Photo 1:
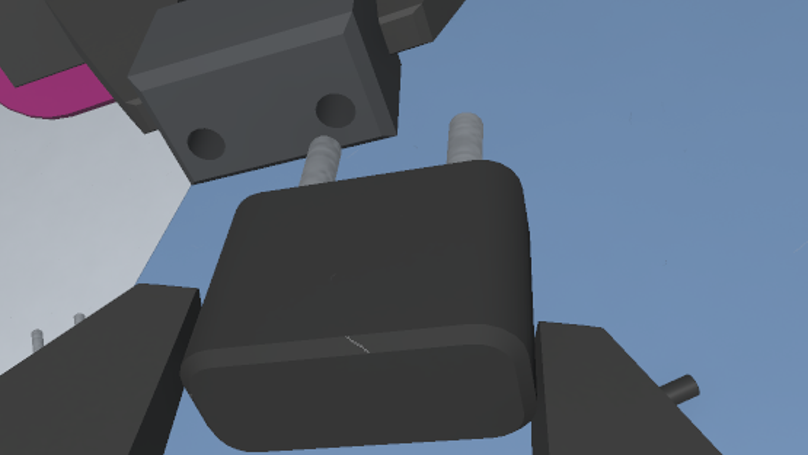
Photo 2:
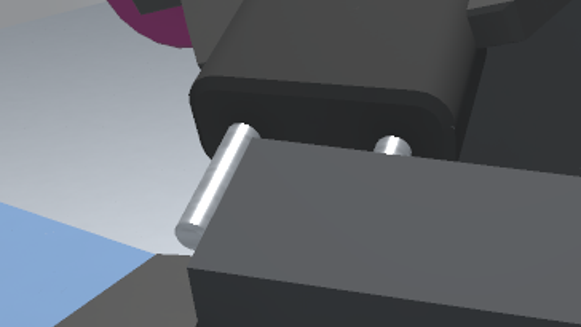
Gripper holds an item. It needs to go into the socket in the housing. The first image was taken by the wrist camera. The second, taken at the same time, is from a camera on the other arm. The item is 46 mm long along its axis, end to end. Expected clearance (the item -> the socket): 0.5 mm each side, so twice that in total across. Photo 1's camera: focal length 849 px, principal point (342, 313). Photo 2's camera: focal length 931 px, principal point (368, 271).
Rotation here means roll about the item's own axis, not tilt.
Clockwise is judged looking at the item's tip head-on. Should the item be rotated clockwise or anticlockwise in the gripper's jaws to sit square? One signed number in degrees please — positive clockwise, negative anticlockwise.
-15.9
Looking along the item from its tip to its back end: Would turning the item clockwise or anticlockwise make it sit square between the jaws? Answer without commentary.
Anticlockwise
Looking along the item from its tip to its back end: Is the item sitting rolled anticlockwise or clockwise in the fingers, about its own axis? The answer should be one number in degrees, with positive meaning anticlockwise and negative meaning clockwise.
-15.9
